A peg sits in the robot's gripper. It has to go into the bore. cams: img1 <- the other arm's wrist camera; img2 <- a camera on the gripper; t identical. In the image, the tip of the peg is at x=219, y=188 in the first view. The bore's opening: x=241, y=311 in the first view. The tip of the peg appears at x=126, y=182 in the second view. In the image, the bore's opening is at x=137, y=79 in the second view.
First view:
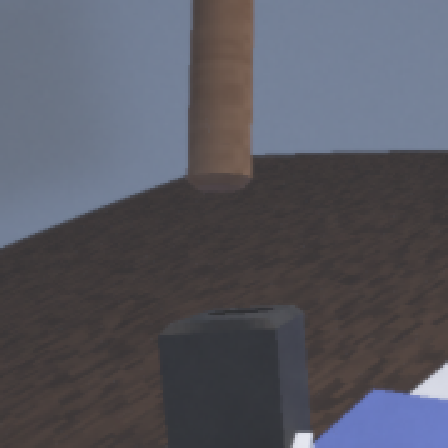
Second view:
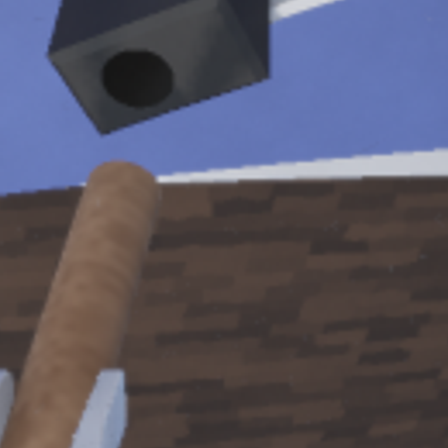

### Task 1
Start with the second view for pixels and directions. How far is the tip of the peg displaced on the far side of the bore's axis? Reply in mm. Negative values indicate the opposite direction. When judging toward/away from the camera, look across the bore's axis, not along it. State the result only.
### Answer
3.1
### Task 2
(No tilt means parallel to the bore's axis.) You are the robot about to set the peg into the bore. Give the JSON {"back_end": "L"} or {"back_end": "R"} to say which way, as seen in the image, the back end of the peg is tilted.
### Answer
{"back_end": "L"}
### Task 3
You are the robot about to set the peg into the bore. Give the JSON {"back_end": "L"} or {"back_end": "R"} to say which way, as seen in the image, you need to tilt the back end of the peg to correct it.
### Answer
{"back_end": "R"}
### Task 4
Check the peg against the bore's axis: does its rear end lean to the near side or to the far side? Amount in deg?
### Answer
Far side, 1 deg
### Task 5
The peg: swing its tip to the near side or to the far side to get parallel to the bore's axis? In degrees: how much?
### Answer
Far side, 1 deg
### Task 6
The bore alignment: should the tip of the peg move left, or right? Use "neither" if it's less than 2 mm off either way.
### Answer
neither
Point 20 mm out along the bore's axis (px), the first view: x=234, y=208
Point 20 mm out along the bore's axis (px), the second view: x=126, y=150
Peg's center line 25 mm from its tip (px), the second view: x=93, y=292
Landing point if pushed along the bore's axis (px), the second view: x=140, y=93
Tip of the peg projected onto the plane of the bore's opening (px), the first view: x=227, y=312
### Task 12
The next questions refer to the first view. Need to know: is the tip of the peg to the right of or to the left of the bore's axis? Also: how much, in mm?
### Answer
Left, 2.7 mm
